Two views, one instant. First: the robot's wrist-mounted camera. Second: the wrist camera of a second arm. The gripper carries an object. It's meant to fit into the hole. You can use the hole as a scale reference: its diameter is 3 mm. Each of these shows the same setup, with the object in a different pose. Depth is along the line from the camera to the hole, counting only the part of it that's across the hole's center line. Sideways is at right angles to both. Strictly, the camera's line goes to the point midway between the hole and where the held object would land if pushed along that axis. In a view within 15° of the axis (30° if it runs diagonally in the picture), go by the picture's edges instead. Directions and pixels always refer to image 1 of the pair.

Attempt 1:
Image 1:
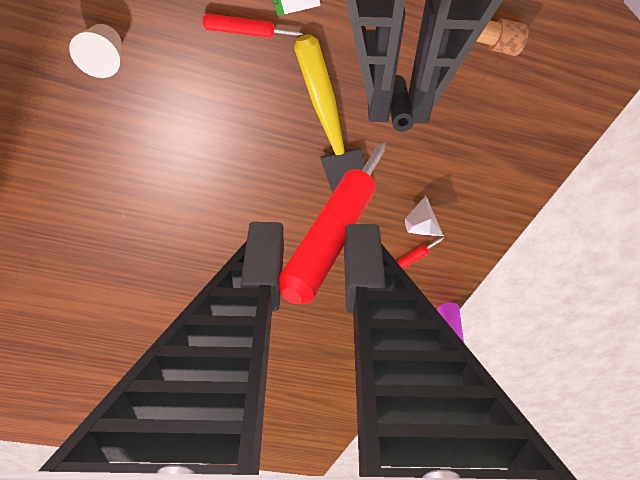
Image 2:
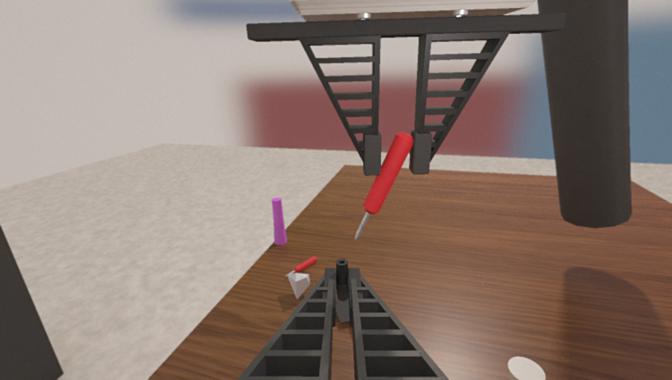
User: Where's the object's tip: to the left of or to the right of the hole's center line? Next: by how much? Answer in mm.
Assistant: left, 6.2 mm
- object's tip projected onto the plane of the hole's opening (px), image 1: [381, 112]
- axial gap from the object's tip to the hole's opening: 15.3 mm

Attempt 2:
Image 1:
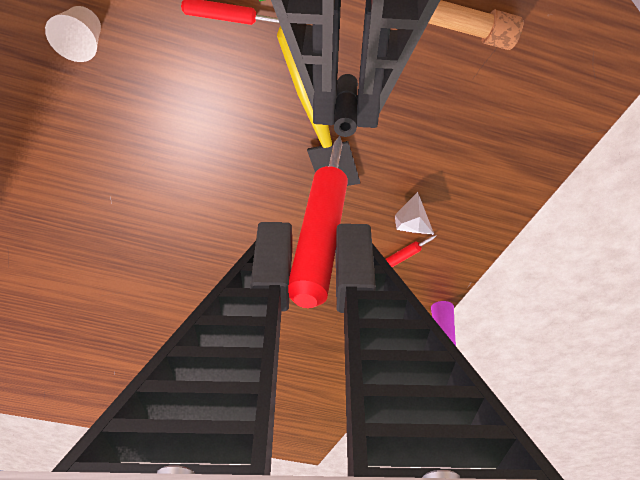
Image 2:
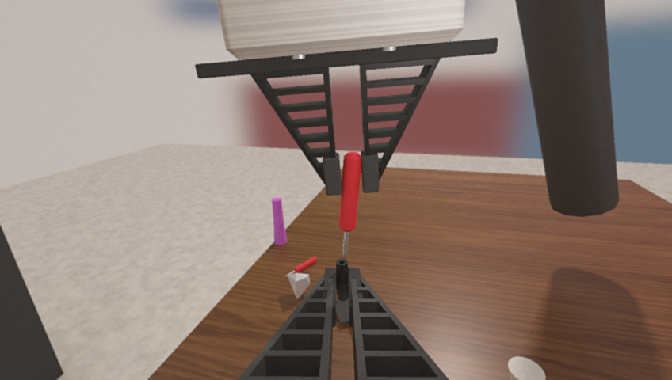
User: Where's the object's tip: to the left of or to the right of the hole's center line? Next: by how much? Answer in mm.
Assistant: left, 1.5 mm
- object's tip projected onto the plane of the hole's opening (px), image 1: [339, 134]
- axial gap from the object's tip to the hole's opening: 1.0 mm

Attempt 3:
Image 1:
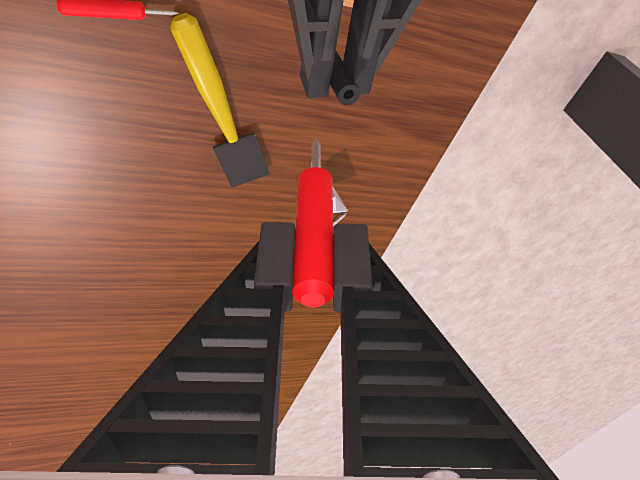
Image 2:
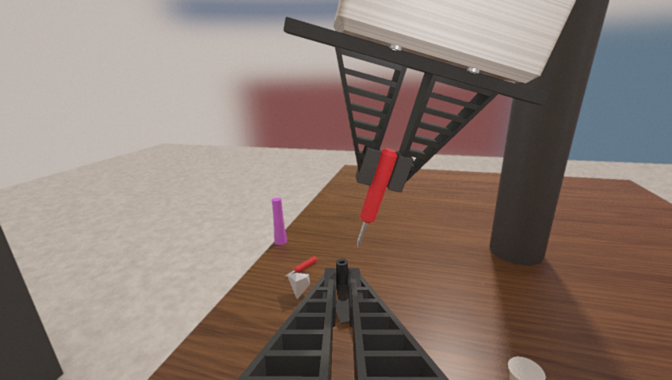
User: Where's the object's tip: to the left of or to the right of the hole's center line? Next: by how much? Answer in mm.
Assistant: left, 14.1 mm
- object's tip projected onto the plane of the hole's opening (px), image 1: [314, 134]
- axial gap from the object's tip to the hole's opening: 1.8 mm

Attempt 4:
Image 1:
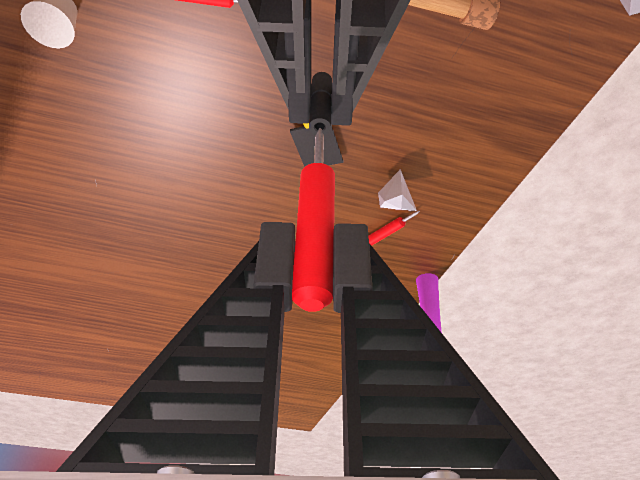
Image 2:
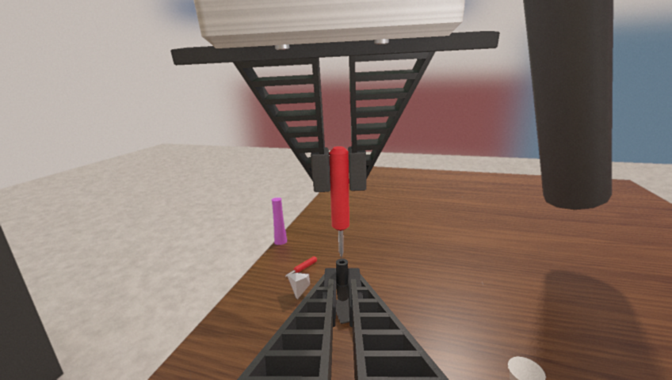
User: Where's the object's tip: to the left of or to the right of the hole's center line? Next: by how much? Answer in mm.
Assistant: right, 0.1 mm
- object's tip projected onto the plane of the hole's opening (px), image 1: [320, 117]
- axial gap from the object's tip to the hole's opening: 5.0 mm
